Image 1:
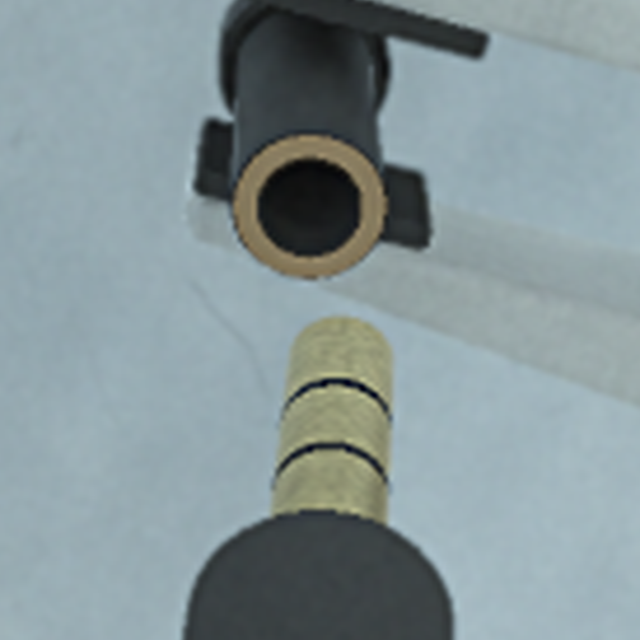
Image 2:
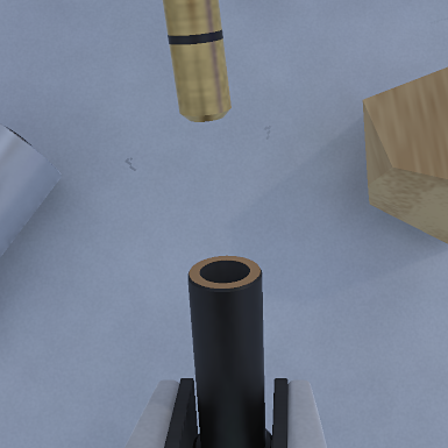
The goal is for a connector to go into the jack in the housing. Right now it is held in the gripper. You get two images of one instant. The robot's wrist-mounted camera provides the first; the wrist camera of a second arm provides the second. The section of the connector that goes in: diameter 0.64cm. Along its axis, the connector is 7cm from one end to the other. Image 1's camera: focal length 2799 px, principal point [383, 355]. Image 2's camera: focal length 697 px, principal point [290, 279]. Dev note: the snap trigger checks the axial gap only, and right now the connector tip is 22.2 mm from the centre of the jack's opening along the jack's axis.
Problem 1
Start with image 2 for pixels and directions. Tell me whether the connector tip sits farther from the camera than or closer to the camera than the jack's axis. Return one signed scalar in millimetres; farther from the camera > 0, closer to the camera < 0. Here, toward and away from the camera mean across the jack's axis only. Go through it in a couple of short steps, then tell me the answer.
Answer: Image 2: tip at [206, 117], jack at [224, 271]
Image 1: tip at [341, 357], jack at [309, 207]
Let g be the gap along the axis, d the offset away from image 2's camera, and s the offset to the right in image 2
s ≈ -1.3 mm
In image 2 it looks 18.9 mm out along the axis: 0.89 g + 0.46 d = 18.9
In image 1 it looks 1.5 mm across the axis (right is positive): -0.98 d + 0.18 s = 1.5
Solving: g = 22.2 mm, d = -1.8 mm
So: -1.8

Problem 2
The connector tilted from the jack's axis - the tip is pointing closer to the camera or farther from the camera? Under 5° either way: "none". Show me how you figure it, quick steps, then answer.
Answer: If it were straight, the connector would be seen about 75° from end-on
It's seen about 78° from end-on
Its rear end leans 78 - 75 = 3° farther from the camera, so its tip points closer to the camera
So: none

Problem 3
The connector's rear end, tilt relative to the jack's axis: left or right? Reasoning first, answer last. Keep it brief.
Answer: Tip at [206, 117]
10 mm back along its center line: [194, 31]
If it were straight, that would be at [201, 31]
The difference has a component of 6.8 px left
At about 8.7 px/mm, that's 6.8 / 8.7 = 0.8 mm
Its rear end leans asin(0.8 / 10) = 5° that way, so its tip points right
So: Left
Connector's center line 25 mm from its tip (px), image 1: [324, 575]
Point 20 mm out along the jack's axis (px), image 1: [313, 318]
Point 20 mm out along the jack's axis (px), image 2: [217, 130]
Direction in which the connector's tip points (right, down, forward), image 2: [0.08, 0.90, 0.43]
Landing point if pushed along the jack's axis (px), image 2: [215, 278]
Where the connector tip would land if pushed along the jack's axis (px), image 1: [333, 230]

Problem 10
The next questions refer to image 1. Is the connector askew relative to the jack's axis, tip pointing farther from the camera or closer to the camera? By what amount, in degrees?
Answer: Closer, 4°

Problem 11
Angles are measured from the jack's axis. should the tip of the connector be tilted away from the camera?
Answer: yes
